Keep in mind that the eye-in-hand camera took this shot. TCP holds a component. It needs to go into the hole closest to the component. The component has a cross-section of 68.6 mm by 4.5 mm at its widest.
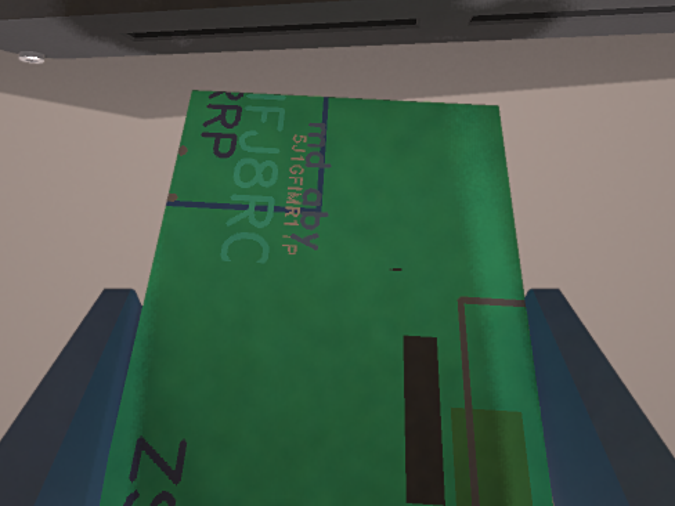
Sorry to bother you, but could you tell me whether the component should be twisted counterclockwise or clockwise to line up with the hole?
Counterclockwise
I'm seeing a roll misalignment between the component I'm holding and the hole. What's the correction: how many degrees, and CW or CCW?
8.2° CCW
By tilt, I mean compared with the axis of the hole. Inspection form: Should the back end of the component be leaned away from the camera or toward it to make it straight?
The back end should be leaned 17.5° away from the camera.
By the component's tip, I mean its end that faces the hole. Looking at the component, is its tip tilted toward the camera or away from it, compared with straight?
away
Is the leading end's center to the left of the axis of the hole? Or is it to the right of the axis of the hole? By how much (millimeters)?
18.0 mm right
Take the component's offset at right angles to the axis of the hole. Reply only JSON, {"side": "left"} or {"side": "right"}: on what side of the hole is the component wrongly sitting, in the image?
{"side": "right"}
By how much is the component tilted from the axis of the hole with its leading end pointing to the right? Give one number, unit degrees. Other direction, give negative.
+4.1
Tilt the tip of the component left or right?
Left
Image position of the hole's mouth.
(266, 30)
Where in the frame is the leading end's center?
(344, 101)
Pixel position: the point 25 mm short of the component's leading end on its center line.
(339, 210)
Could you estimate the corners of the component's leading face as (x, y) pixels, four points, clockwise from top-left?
(192, 89), (498, 104), (492, 114), (196, 99)
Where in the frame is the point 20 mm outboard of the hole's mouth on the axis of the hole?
(264, 115)
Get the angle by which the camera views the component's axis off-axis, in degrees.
61.6
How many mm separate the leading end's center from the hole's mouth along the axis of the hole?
16.7 mm
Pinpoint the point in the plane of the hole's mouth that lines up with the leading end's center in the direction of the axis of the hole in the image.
(343, 32)
